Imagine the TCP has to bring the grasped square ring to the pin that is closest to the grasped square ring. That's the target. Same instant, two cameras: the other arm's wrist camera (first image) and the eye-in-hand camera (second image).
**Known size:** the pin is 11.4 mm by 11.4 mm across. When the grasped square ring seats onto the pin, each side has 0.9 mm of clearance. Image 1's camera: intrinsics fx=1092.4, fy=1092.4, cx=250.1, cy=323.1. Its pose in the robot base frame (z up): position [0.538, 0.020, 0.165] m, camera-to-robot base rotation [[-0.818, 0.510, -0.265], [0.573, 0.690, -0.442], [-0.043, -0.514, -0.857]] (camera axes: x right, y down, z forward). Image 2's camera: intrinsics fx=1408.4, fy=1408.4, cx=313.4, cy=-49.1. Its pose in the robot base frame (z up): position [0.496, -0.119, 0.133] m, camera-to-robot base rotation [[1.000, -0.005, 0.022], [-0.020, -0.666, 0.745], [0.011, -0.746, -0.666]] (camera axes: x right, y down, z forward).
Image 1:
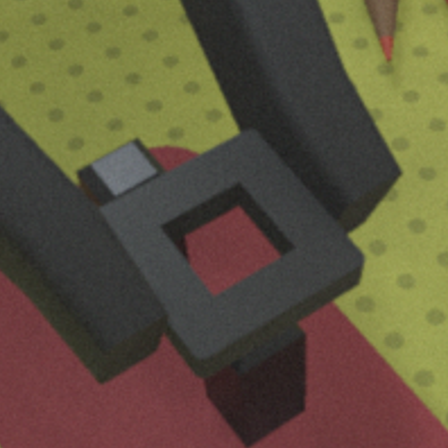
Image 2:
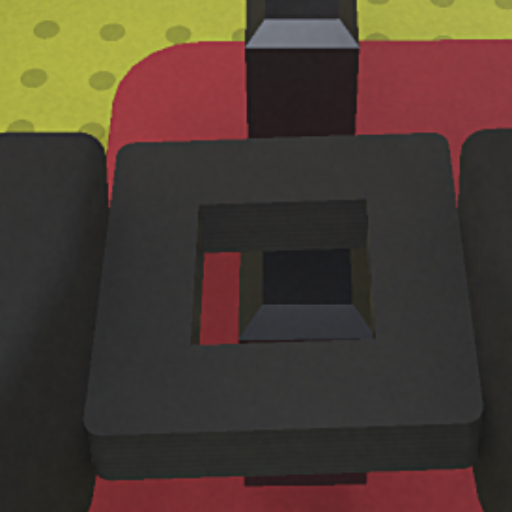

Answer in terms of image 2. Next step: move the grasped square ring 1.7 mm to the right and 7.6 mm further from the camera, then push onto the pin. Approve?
Not yet. Swing the grasped square ring's top 2° to the right and 4° nearer to the camera, pivoting on its lower end. Then make that move, and guide it straight on.

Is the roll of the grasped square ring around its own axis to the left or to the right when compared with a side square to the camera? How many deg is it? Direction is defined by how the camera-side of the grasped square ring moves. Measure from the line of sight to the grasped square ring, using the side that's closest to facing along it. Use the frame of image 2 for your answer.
3° left
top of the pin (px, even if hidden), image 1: (248, 318)
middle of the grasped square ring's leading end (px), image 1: (227, 260)
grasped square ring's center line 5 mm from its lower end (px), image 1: (227, 240)
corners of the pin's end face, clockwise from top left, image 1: (211, 313), (255, 287), (285, 323), (242, 350)
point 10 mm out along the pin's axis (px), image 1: (245, 279)
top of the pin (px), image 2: (306, 266)
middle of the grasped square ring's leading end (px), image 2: (286, 317)
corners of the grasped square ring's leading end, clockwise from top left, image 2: (125, 191), (445, 180), (481, 470), (92, 483)
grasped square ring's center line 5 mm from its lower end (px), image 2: (283, 276)
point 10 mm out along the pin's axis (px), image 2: (307, 191)
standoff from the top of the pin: 3.9 mm
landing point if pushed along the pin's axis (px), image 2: (286, 345)
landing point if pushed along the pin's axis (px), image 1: (228, 275)

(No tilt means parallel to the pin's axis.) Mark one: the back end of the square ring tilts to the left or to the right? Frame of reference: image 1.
right

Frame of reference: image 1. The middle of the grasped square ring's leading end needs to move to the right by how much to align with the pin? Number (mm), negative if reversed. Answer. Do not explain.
2.2

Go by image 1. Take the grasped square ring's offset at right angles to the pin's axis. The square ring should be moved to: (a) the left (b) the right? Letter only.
b
